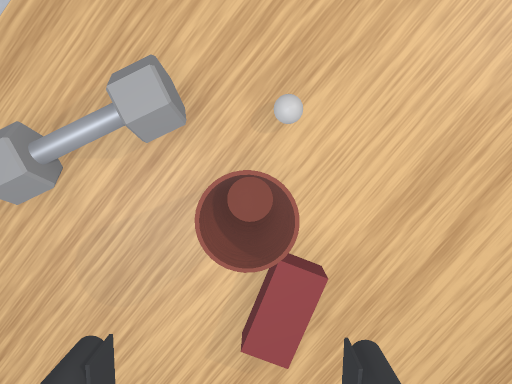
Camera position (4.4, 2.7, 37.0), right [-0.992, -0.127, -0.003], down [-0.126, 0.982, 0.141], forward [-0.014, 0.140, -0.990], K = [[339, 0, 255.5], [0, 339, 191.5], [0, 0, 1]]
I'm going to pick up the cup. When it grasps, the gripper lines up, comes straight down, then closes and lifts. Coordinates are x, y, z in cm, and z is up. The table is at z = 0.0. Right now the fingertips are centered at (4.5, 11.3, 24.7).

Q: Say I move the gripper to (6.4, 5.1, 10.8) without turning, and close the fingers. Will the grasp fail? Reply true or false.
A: true

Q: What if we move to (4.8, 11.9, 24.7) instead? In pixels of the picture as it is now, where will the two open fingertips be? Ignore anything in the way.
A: (104, 371) and (331, 375)

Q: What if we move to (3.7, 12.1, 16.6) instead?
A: (179, 291) and (320, 293)

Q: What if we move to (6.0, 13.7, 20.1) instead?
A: (117, 342) and (285, 345)

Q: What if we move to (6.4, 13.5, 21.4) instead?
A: (100, 352) and (280, 355)

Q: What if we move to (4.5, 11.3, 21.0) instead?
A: (144, 312) and (323, 315)

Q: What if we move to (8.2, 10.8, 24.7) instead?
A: (21, 337) and (250, 340)

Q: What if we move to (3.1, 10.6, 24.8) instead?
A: (149, 348) and (379, 352)
